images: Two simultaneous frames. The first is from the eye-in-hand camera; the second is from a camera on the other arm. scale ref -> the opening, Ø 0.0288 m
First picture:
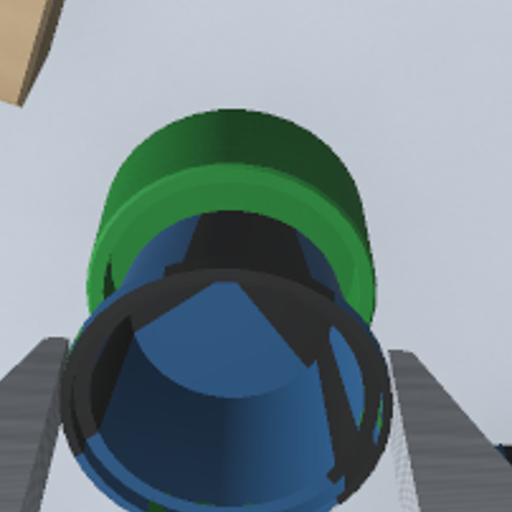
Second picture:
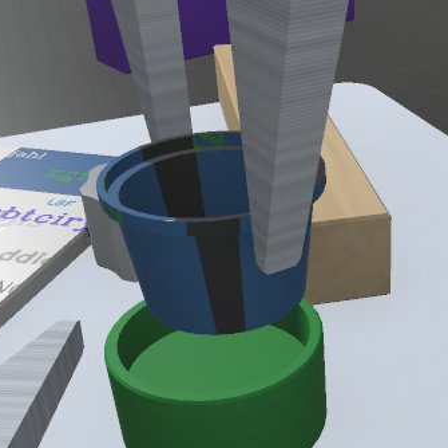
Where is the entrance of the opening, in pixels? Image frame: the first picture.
x=231, y=299

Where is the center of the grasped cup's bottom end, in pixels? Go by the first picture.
x=231, y=310

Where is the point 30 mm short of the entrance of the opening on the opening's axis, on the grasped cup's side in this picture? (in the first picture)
x=225, y=471

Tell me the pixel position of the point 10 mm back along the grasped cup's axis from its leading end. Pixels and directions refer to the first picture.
x=228, y=362

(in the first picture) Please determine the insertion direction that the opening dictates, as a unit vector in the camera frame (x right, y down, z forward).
[0.01, -0.53, 0.85]

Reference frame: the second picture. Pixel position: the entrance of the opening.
x=214, y=332

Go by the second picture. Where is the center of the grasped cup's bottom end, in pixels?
x=226, y=290

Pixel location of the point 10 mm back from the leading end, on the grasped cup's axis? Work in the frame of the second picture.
x=219, y=229

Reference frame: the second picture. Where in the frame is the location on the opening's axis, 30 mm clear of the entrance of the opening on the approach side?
x=189, y=142

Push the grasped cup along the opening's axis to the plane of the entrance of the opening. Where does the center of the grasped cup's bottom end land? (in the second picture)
x=230, y=327

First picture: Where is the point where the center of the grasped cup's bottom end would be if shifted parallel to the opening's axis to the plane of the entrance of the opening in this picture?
x=232, y=279

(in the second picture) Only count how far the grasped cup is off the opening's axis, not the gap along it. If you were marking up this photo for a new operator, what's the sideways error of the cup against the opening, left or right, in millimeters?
Right, 2.5 mm

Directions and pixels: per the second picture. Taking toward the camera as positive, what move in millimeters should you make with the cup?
0.9 mm

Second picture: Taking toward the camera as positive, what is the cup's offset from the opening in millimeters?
-0.9 mm

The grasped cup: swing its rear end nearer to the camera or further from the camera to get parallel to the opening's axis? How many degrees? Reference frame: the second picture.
0.7 degrees nearer
